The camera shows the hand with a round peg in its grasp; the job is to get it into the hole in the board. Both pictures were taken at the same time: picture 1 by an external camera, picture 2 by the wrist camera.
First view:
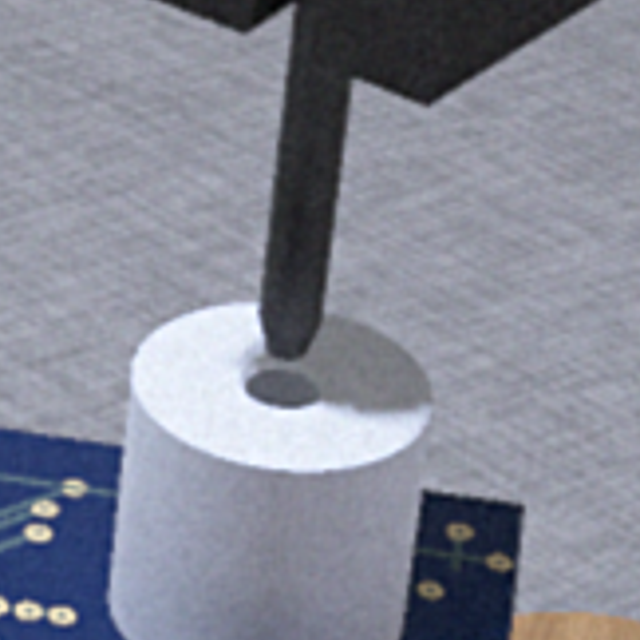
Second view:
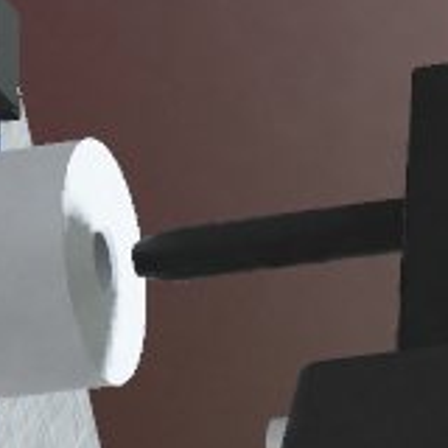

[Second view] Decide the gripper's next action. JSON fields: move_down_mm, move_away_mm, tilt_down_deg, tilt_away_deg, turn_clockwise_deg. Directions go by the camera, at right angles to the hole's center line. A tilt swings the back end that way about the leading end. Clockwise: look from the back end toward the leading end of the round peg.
{"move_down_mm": -0.3, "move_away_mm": 0.0, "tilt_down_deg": 0, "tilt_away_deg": 0, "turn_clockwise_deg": 0}
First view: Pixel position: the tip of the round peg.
(286, 349)
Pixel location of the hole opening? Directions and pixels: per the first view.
(283, 384)
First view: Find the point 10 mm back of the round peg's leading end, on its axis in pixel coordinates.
(303, 210)
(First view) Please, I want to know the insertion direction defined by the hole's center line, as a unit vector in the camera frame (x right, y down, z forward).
[-0.11, 0.87, 0.49]
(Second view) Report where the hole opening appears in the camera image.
(106, 260)
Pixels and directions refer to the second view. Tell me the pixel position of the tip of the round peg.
(137, 260)
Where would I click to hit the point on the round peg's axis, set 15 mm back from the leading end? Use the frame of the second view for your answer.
(328, 234)
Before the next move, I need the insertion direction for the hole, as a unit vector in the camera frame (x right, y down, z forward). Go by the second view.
[-0.98, 0.14, 0.12]
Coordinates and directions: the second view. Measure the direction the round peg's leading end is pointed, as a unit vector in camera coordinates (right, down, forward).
[-0.98, 0.14, 0.12]
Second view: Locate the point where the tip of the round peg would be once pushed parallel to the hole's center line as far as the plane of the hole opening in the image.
(106, 264)
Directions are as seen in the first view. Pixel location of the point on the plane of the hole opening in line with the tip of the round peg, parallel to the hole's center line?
(282, 382)
